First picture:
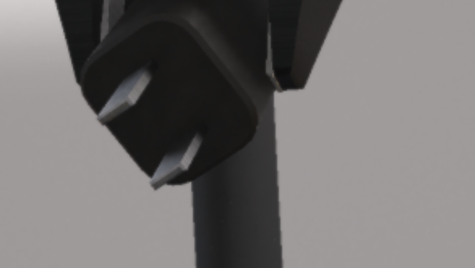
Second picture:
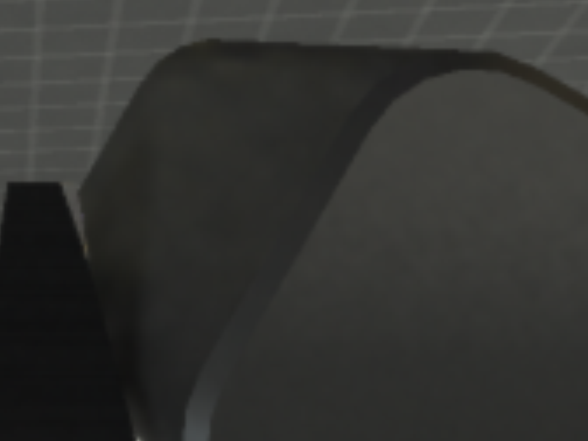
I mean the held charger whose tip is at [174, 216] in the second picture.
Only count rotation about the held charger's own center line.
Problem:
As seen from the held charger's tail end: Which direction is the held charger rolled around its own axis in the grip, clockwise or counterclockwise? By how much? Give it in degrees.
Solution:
Clockwise, 30 deg

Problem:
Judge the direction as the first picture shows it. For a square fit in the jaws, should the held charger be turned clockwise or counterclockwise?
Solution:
Clockwise

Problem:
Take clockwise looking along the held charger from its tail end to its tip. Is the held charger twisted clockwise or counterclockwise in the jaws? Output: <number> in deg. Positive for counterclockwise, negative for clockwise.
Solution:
-30

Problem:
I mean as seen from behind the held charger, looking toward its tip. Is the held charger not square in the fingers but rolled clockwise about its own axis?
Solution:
Yes
